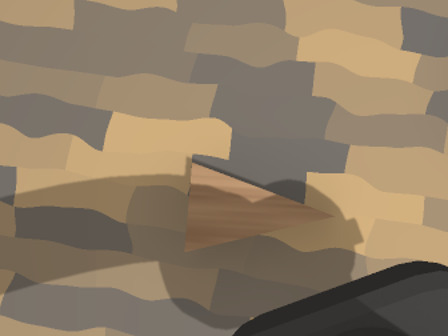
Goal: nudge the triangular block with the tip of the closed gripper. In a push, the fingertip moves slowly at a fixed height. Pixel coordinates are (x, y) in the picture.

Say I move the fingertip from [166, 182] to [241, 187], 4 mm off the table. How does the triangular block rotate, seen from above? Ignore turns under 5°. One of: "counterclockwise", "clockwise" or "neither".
clockwise
